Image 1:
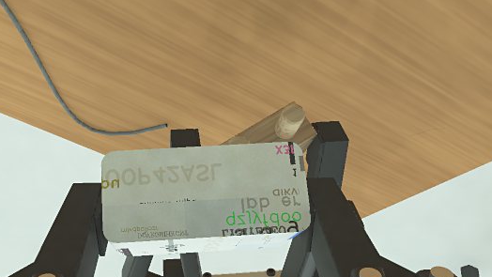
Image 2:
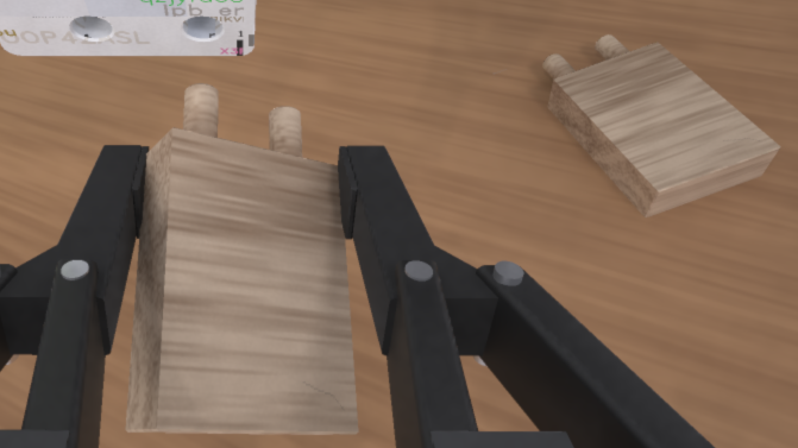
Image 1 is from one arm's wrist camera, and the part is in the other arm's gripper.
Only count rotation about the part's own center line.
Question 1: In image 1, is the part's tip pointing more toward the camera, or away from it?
Toward
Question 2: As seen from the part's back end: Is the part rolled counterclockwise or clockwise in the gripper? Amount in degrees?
Clockwise, 28°
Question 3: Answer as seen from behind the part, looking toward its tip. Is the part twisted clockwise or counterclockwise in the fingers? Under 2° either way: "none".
Clockwise
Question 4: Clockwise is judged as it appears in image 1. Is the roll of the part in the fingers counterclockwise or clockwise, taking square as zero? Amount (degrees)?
Counterclockwise, 28°
